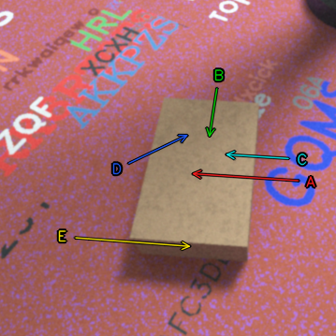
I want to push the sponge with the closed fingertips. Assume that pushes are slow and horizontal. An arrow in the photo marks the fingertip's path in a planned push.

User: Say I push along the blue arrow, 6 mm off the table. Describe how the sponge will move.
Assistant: It slides, and turns clockwise by about 25° (seen from above).

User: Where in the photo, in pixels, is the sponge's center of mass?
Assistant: (203, 174)

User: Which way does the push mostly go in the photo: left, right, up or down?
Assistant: right

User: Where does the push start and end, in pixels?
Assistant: From (128, 163) to (186, 135)
